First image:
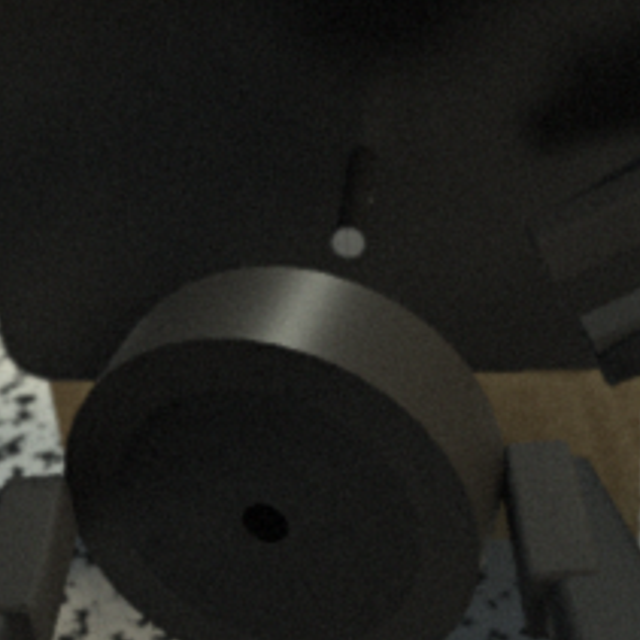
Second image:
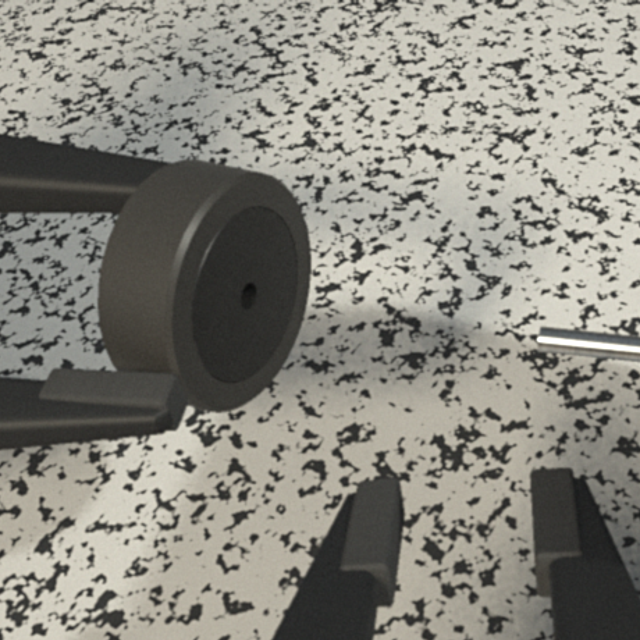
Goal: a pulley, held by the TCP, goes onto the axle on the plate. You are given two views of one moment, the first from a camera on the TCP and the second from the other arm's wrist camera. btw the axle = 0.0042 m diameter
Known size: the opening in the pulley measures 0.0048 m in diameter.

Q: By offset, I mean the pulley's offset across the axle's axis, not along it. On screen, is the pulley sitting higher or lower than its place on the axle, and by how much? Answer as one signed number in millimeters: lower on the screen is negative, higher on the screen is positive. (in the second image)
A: +2 mm
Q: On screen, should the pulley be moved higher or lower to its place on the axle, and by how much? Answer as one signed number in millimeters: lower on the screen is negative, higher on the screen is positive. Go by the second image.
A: -2 mm
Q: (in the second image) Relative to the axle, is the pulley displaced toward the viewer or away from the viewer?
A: Toward the viewer
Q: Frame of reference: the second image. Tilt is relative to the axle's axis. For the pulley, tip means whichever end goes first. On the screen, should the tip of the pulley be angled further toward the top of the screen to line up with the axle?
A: Yes
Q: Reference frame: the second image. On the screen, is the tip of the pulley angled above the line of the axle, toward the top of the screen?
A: No
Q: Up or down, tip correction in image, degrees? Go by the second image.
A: Up 7°
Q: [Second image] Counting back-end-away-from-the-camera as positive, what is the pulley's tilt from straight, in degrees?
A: 8 degrees
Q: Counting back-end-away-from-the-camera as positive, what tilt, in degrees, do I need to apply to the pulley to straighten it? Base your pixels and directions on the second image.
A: -8 degrees
